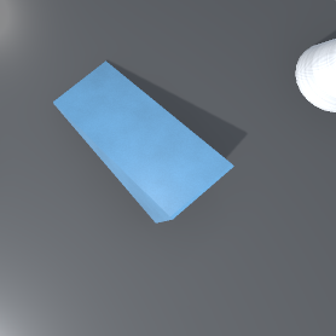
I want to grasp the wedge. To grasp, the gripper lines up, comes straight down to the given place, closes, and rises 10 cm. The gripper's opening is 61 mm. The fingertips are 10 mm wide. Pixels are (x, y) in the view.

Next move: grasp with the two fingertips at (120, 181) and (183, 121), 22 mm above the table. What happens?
It's held firmly, and lifts cleanly.
